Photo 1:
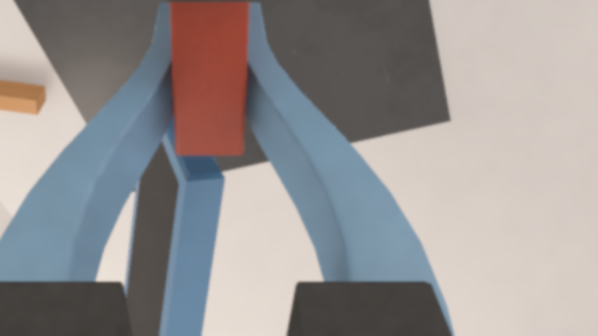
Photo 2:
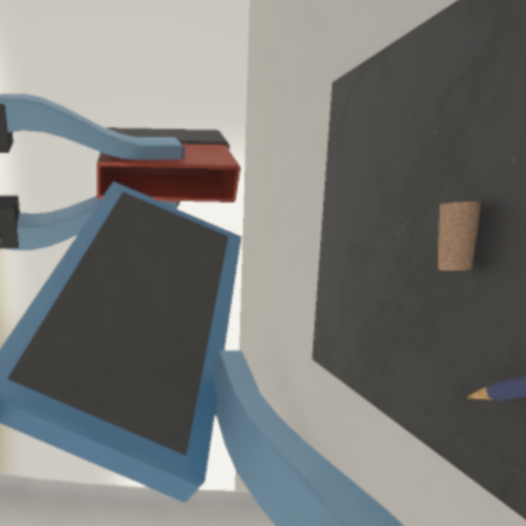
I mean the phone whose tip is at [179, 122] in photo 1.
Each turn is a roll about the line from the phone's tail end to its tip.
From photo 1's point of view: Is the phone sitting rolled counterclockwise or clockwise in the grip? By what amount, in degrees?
Counterclockwise, 16°

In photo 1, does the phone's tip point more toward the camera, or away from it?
Toward

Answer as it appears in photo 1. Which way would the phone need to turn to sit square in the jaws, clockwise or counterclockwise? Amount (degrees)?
Clockwise, 16°
